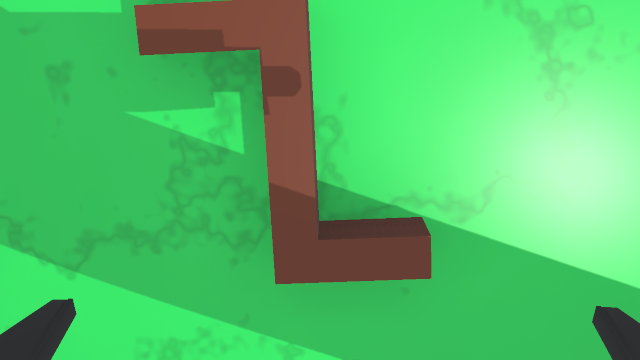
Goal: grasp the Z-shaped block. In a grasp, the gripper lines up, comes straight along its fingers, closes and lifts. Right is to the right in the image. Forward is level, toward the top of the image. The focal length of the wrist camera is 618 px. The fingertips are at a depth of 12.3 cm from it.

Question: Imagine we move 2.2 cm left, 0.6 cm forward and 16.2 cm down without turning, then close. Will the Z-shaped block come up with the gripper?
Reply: Yes

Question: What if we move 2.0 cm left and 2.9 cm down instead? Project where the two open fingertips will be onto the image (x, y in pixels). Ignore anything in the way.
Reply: [42, 256] and [461, 261]
